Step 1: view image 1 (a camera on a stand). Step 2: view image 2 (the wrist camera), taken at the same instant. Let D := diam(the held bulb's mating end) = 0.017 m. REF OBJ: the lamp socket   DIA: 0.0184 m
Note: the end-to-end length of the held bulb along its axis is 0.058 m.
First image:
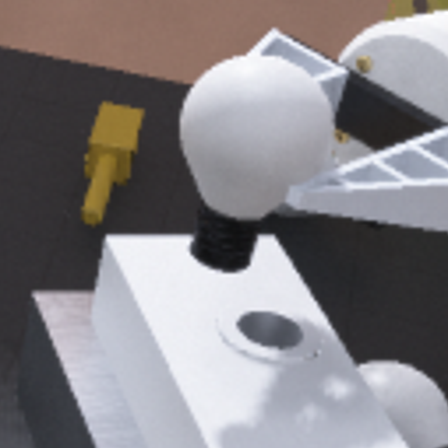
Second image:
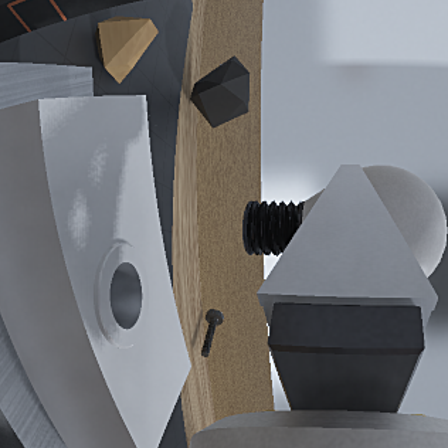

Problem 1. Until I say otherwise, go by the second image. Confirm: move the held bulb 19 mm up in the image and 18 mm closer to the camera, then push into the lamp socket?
No. That move goes the wrong way. Tilt the held bulb's tail end 3.6° up in the image and 3.3° farther from the camera, pivoting on its leading end. Move the held bulb 19 mm down in the image and 18 mm closer to the camera. Then slide it straight in.
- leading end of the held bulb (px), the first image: [219, 257]
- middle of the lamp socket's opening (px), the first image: [270, 329]
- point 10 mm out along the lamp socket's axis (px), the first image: [277, 300]
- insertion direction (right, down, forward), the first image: [-0.06, 0.87, 0.49]
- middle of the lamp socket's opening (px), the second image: [127, 295]
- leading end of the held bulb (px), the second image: [249, 227]
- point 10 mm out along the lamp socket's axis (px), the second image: [159, 296]
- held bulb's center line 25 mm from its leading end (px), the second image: [332, 229]
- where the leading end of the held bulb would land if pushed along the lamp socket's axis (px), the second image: [153, 230]
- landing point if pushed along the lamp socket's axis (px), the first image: [198, 352]
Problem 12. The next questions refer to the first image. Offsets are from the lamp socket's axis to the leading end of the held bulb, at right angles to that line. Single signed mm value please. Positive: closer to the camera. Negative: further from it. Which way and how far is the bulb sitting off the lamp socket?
20
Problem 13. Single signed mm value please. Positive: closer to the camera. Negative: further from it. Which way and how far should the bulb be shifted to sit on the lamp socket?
-20
